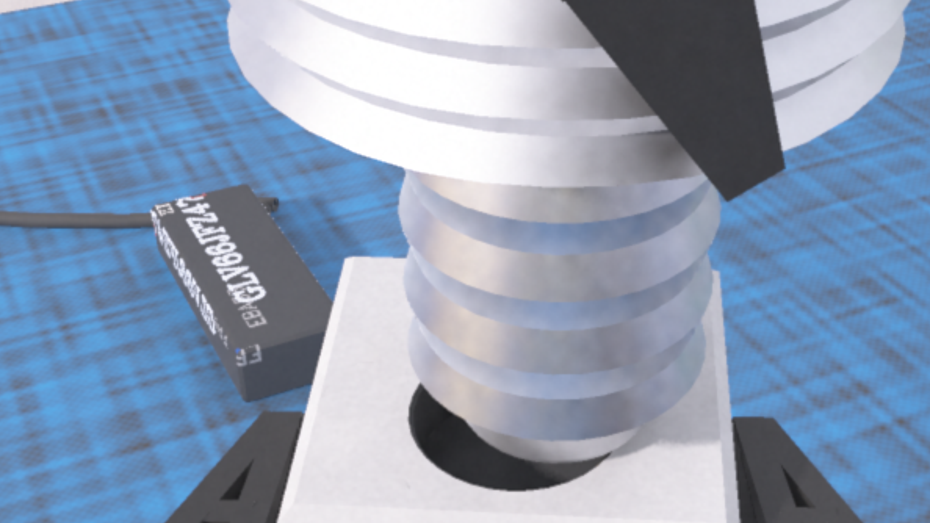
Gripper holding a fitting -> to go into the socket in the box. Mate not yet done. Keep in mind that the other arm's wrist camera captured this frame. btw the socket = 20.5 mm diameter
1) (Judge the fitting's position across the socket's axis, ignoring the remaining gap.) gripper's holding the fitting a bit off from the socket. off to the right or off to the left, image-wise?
to the right

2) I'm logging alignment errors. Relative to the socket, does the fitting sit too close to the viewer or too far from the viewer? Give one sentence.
It sits too far from the viewer.
